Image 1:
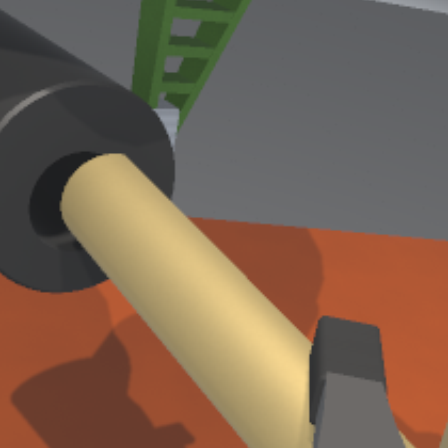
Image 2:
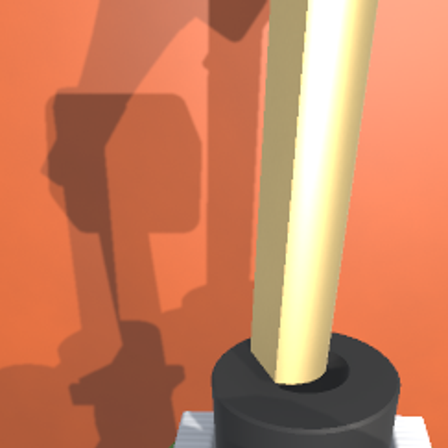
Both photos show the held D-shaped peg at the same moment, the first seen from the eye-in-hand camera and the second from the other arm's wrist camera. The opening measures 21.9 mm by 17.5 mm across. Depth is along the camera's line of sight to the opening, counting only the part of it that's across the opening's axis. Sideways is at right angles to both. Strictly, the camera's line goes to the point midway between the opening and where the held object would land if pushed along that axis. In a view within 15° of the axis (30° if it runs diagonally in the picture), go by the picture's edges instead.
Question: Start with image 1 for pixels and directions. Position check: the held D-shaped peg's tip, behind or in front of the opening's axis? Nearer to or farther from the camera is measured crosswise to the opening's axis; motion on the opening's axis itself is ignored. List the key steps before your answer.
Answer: Image 1: tip at (106, 198), opening at (79, 202)
Image 2: tip at (284, 364), opening at (305, 368)
Let g be the gap along the axis, d the offset away from image 1's camera, and s the offset downward in image 1
s ≈ -4.3 mm
In image 1 it looks 3.7 mm out along the axis: 0.58 g + 0.82 d + 0.01 s = 3.7
In image 2 it looks 0.6 mm out along the axis: 0.85 g + 0.29 d + 0.44 s = 0.6
Solving: g = 1.8 mm, d = 3.3 mm
Answer: Behind
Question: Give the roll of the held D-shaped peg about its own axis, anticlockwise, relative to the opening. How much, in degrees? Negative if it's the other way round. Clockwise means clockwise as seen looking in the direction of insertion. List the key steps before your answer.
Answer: Across its tip, its midline runs from (73, 211) to (139, 185)
Matched to the opening, that would run from (73, 198) to (139, 198)
So it's rolled about 23° anticlockwise
Answer: 23
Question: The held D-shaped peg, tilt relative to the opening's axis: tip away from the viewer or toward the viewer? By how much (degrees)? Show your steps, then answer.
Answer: If it were straight, the held D-shaped peg would be seen about 36° from end-on
It's seen about 36° from end-on
Its back end leans 36 - 36 = 0°
Answer: 0 degrees
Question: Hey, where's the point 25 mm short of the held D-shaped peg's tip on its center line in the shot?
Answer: (160, 256)
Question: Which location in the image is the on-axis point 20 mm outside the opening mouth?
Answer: (126, 241)
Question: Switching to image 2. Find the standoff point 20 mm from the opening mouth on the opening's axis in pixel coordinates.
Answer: (309, 291)
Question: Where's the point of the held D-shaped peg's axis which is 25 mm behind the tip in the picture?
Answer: (294, 261)
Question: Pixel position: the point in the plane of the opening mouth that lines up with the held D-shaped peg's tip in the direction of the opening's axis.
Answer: (284, 371)
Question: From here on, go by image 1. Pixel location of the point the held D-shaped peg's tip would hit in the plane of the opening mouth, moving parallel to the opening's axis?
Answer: (102, 195)
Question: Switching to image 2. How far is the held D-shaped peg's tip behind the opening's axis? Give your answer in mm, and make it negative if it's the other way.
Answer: -1.6
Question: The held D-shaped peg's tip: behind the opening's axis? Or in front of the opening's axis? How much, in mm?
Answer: 1.6 mm in front
